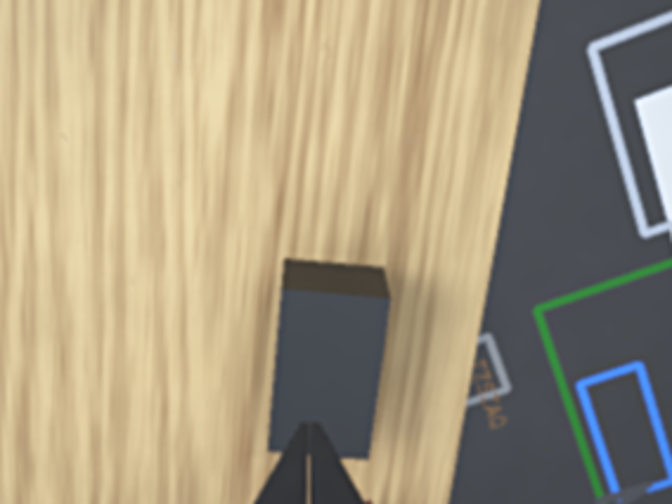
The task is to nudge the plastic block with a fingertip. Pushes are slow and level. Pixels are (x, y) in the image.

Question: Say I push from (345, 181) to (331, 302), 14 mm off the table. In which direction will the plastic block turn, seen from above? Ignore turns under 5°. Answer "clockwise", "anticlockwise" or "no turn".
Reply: no turn
